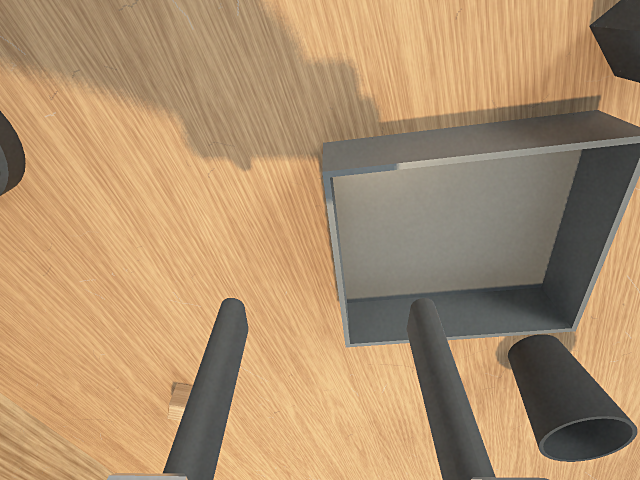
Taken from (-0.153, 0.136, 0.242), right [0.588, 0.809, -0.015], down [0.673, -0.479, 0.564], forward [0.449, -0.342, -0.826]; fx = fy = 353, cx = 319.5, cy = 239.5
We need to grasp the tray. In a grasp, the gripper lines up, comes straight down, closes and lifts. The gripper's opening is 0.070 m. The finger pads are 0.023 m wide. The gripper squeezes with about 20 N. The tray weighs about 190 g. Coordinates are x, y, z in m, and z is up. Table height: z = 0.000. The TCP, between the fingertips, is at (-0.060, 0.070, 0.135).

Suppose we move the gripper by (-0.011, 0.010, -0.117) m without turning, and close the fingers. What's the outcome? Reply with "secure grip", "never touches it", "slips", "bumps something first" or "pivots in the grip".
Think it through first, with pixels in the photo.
Open fingertips: (278, 174) and (381, 173)
Their height above the table: 0.018 m
Way in: clear.
The fingers overlap it by 0.032 m from their tips.
Width at the pads: 0.004 m
Once gripped, the pads press on it head-on.
Weight: about 190 g
Center of mass: (453, 236), 0.108 m horizontally from the middle of where it's gripped
The pads can hold that.
Answer: secure grip

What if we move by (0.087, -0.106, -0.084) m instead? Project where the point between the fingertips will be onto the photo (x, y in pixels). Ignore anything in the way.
(284, 353)

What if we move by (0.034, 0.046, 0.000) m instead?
(459, 319)

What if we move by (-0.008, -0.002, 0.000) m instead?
(312, 309)

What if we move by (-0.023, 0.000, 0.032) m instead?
(287, 349)

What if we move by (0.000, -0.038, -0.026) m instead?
(268, 309)

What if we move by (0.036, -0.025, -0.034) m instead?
(328, 326)

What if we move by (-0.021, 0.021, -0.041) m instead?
(337, 211)

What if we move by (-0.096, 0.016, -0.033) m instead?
(213, 87)
